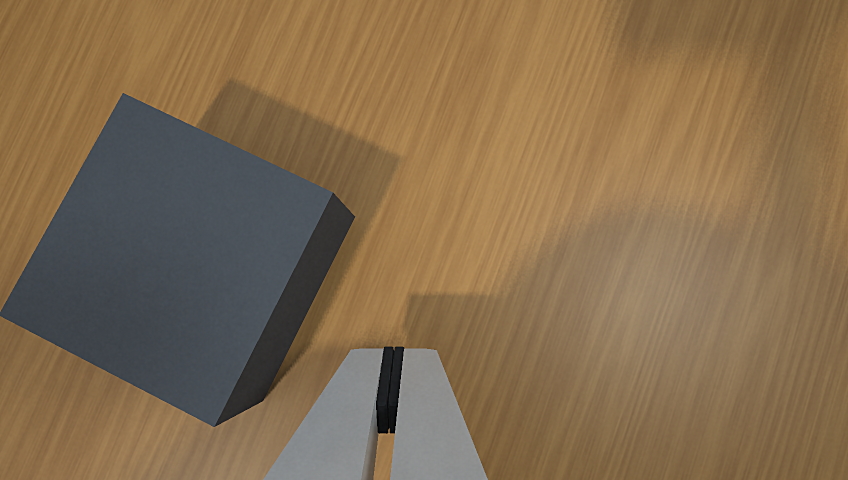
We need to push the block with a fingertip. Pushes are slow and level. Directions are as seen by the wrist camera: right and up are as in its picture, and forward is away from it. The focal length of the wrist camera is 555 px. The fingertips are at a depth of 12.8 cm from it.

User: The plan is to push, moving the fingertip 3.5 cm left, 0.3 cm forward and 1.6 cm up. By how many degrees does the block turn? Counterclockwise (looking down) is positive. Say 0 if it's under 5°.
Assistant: 0

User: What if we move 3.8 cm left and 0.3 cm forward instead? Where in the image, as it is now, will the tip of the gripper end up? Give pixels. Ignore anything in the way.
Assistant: (234, 357)

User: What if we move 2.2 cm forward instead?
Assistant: (399, 342)

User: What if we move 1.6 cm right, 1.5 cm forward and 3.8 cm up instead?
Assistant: (460, 198)
